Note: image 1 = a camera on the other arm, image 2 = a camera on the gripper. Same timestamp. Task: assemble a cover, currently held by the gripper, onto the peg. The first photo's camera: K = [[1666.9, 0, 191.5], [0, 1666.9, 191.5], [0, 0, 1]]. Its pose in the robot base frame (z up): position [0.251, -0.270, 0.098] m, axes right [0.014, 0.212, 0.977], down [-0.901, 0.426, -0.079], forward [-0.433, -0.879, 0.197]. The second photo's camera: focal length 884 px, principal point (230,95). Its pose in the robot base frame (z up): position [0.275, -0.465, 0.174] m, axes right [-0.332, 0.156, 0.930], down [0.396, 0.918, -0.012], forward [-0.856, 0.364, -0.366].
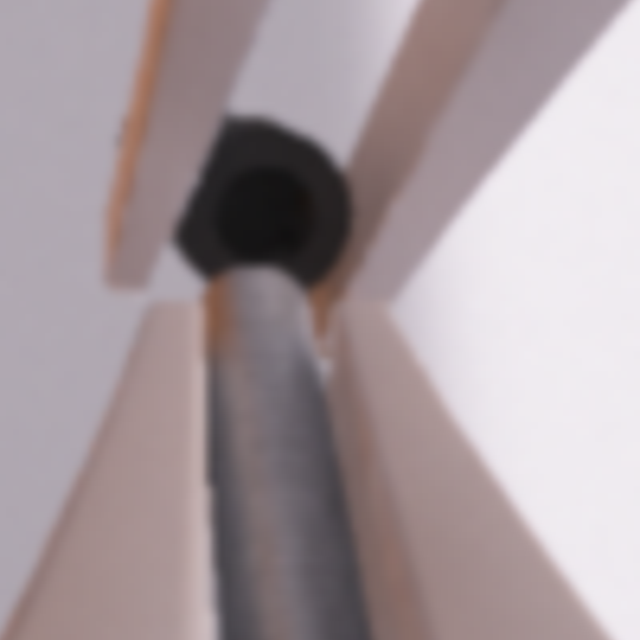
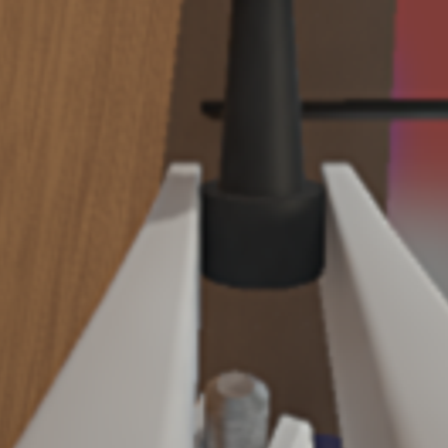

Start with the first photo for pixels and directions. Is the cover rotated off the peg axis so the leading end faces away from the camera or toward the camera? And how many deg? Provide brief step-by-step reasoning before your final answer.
Leading end at (265,216)
30 mm back along its center line: (210,174)
If it were straight, that would be at (244,91)
The difference has a component of 70.5 px away from the camera
At about 8.5 px/mm, that's 70.5 / 8.5 = 8.3 mm
Its rear end leans asin(8.3 / 30) = 16° that way, so its leading end points toward the camera
=> Toward, 16°
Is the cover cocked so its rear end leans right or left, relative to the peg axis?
Left
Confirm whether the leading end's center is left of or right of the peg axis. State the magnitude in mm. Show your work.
Leading end at (265,216), peg at (250,306)
Gap along the axis ≈ 19.1 mm
Pushed straight on, it lands at (284,323)
Its miss has a component of 31.0 px right
Scale that way ≈ 12.48 px/mm
Offset = 31.0 / 12.48 = 2.5 mm
=> Right, 2.5 mm
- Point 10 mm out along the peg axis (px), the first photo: (242,248)
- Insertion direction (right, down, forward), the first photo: [0.04, 0.43, -0.90]
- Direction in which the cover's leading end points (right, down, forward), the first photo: [0.16, 0.14, -0.98]
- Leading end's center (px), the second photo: (261,270)
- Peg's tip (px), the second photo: (235,385)
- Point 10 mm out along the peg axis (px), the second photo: (236,328)
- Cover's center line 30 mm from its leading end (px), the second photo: (262,42)
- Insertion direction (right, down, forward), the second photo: [-0.01, 0.91, 0.42]
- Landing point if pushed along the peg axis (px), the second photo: (258,382)
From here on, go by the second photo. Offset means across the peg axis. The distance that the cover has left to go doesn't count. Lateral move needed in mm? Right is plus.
-3.1 mm
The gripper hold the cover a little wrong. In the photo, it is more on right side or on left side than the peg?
Right side
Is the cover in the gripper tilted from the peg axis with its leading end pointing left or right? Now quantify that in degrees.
Right, 1°
